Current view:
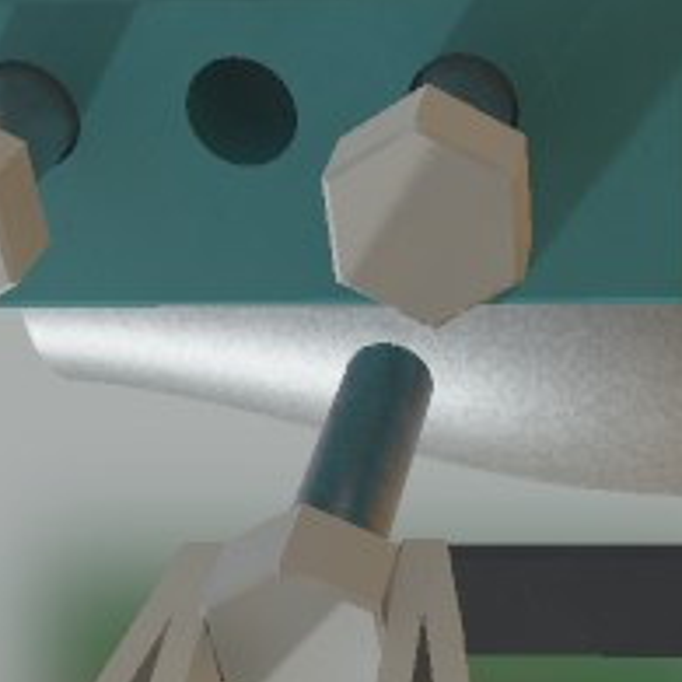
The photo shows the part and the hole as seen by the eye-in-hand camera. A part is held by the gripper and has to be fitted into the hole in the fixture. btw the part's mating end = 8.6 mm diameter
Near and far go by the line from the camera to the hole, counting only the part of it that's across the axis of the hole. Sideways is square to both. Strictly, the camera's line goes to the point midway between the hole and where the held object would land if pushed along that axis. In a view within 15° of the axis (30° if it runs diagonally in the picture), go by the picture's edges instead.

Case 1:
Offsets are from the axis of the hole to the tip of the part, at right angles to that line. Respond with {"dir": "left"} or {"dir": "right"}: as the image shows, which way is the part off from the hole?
{"dir": "right"}

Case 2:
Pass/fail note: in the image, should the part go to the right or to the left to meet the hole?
To the left

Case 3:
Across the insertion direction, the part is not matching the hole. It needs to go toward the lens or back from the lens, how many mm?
Toward the lens, 18.2 mm.

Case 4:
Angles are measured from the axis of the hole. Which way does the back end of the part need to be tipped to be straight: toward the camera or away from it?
The back end needs to be tipped toward the camera.

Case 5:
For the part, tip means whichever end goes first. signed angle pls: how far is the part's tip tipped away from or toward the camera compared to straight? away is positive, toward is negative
-4°

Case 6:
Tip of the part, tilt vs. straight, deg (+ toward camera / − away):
4°
